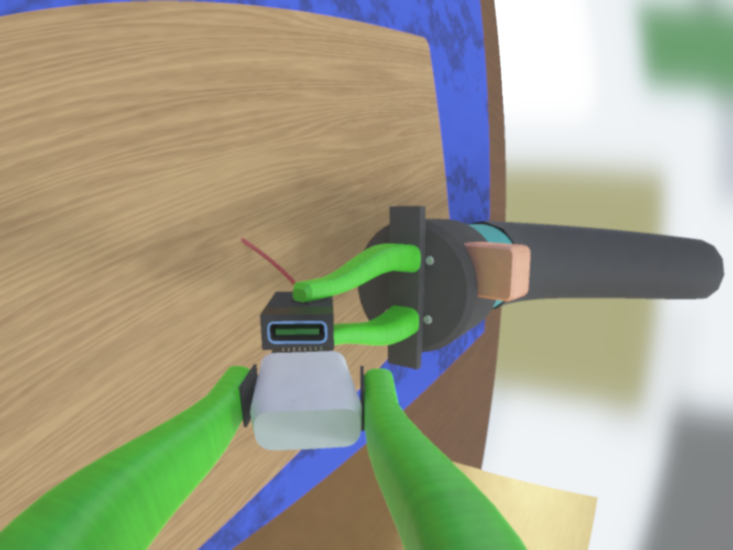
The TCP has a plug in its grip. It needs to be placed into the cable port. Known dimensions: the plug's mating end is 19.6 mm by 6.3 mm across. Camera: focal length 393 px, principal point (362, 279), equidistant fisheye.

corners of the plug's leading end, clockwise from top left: (271, 347), (333, 345), (333, 364), (272, 366)
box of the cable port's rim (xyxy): [269, 322, 325, 341]
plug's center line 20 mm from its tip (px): (304, 381)
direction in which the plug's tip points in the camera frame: [-0.16, -0.15, 0.98]
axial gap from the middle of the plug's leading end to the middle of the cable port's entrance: 18.4 mm
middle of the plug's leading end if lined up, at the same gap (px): (292, 349)
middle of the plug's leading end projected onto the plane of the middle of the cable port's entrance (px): (305, 338)

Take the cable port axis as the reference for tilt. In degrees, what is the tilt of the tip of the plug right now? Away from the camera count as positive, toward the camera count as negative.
+1.6°

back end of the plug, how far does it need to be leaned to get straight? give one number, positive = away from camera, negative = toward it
+1.6°

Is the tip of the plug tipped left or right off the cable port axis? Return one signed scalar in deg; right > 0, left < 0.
-4.3

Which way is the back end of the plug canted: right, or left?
It's canted right.

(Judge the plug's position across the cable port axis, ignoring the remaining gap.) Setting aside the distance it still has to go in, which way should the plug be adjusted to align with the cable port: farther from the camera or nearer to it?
Nearer

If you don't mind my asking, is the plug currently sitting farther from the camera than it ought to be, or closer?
farther
